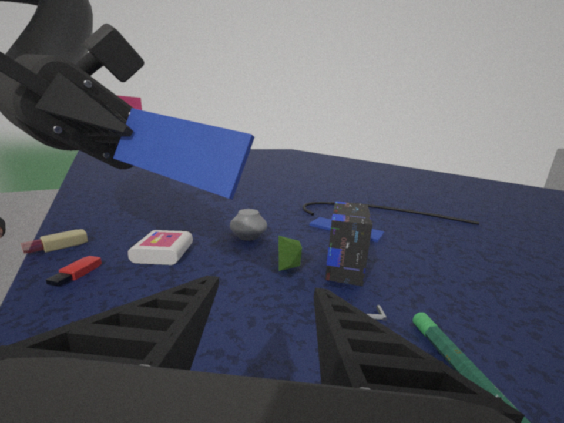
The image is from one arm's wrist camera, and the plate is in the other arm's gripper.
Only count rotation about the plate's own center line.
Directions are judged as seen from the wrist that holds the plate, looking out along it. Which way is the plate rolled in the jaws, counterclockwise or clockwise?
Clockwise

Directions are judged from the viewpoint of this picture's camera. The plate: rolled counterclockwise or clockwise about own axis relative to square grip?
Counterclockwise
